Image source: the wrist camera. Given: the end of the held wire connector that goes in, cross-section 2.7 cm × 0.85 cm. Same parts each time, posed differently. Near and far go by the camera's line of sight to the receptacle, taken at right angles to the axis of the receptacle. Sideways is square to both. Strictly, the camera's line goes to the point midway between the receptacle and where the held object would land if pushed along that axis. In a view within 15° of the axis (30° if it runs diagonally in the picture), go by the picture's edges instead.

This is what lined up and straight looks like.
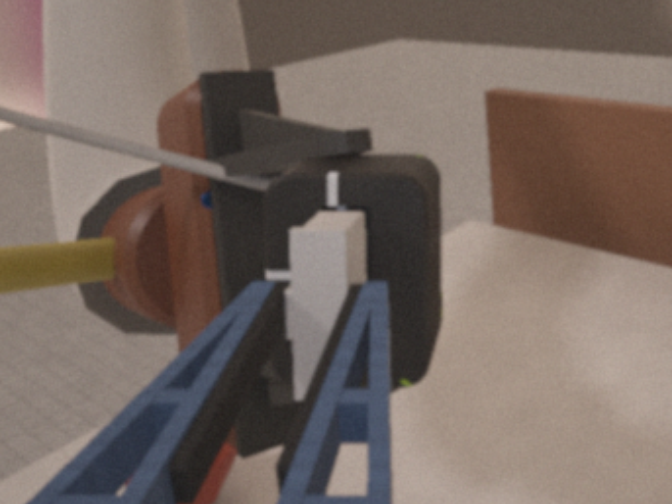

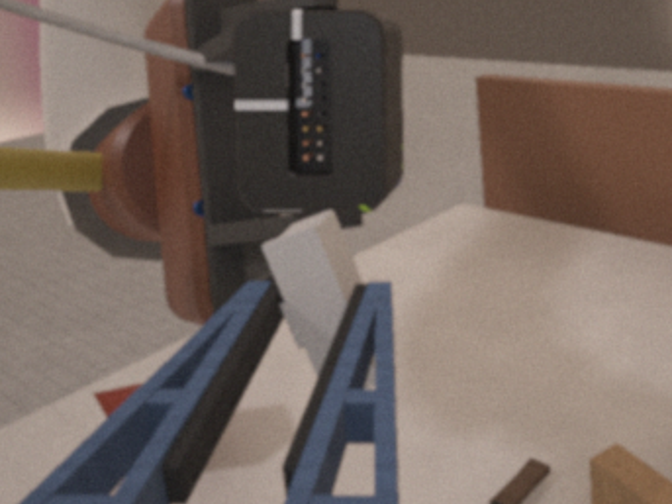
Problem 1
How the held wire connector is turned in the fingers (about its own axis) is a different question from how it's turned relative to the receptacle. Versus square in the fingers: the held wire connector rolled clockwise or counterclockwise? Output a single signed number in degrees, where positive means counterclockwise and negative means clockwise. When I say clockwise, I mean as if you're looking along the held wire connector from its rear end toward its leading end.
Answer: 21
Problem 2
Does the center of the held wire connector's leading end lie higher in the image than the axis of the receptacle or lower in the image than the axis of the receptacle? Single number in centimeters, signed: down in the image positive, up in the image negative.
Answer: 3.11
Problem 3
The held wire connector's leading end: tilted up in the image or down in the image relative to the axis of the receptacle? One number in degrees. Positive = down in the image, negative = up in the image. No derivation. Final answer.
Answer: -1
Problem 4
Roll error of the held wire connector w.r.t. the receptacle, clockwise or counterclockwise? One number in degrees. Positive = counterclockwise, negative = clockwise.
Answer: 21
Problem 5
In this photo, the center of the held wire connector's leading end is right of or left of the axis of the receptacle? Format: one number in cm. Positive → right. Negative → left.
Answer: 0.94
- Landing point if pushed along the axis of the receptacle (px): [358, 258]

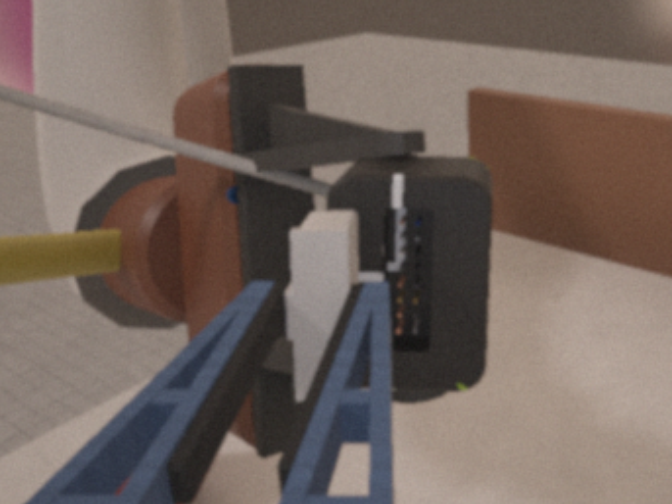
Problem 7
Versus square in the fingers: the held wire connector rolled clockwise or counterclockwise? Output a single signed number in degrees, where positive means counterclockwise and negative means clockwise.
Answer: 0
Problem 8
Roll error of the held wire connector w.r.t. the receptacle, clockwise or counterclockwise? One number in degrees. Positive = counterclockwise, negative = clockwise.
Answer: 2
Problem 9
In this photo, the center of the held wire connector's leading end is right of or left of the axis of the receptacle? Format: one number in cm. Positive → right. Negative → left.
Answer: -1.19
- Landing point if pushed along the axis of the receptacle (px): [336, 280]

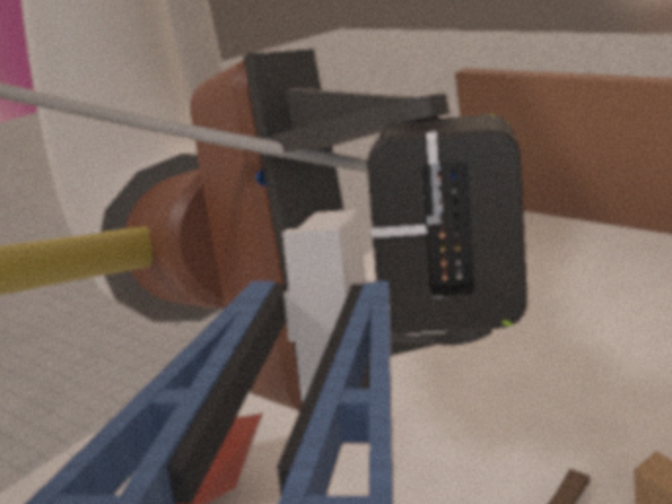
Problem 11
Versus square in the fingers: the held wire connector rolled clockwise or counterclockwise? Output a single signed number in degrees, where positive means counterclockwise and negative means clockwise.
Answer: 5
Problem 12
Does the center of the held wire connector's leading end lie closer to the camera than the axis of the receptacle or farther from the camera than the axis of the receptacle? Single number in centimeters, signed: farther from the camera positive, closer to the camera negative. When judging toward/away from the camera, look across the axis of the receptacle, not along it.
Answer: 1.09
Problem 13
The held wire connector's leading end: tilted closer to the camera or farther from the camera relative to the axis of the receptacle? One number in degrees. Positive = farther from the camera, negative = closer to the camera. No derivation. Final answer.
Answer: 0
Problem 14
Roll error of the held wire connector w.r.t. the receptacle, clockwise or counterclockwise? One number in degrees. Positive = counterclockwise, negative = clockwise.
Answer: 2
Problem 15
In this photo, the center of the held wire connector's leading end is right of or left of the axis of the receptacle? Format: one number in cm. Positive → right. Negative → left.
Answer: -1.67
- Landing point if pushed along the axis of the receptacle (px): [353, 260]

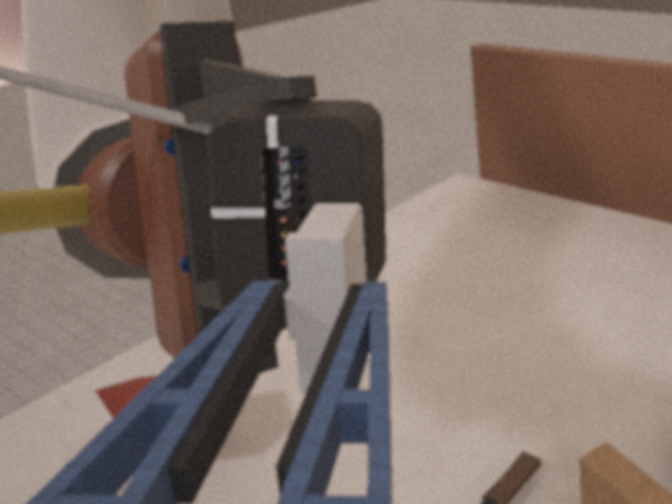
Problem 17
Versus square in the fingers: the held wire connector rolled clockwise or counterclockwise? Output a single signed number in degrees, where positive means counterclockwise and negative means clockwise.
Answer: 0
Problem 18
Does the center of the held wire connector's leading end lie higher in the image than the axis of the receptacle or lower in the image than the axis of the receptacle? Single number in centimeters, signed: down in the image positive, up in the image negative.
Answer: 0.68
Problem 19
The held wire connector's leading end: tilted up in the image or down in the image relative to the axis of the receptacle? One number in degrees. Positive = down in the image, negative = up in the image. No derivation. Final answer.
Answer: -6
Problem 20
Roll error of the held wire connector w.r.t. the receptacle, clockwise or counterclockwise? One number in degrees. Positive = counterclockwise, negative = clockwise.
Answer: 0
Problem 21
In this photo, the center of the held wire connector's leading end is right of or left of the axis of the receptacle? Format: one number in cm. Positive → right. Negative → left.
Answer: 1.36
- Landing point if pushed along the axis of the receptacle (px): [357, 247]

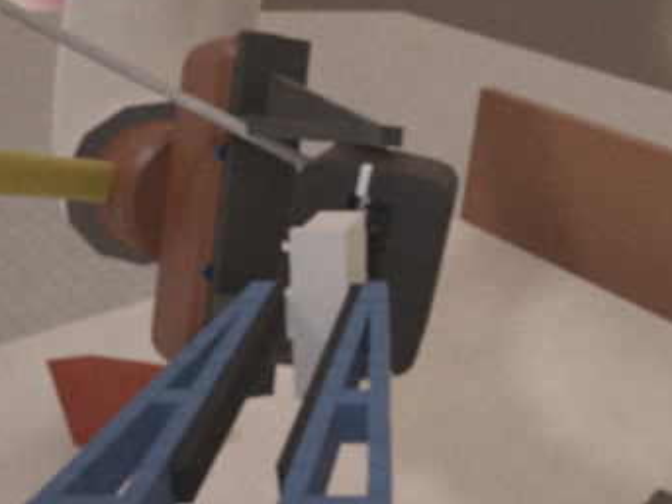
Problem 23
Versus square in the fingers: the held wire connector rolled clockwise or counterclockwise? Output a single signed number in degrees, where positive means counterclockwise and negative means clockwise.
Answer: 0
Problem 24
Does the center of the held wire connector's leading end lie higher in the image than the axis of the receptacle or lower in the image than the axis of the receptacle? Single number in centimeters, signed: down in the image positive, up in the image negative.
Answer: -0.01
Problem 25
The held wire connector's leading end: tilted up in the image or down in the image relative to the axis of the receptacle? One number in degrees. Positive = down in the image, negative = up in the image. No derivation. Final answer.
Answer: 0
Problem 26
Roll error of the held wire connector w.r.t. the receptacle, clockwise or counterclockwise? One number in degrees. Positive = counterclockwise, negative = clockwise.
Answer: 13
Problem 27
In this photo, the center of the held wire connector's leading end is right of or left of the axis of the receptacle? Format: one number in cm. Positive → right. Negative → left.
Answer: -0.03
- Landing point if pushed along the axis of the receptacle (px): [356, 264]

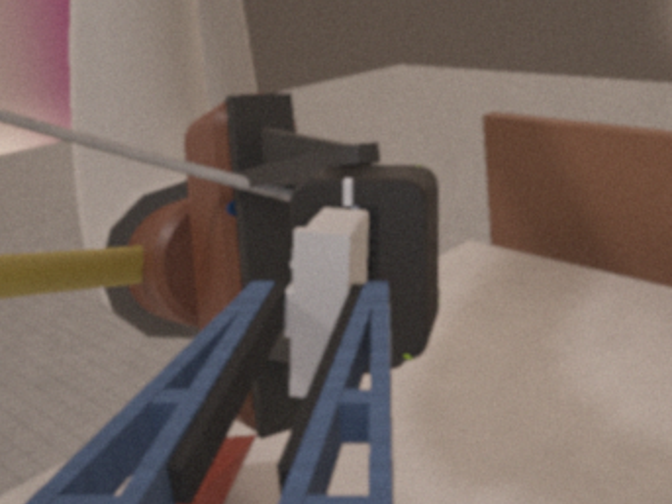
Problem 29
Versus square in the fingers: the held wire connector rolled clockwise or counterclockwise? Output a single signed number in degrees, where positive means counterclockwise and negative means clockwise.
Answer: -4
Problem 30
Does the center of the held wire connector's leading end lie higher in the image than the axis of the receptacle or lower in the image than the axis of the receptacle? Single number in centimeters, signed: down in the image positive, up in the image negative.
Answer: -0.63
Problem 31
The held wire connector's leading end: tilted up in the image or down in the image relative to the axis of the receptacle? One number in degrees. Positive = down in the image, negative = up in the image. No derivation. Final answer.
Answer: -5
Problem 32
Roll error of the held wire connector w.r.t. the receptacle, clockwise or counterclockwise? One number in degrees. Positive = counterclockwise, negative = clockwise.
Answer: -4
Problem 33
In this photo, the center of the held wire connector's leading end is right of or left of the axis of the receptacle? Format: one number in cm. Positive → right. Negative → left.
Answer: 0.37
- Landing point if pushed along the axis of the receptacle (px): [375, 239]
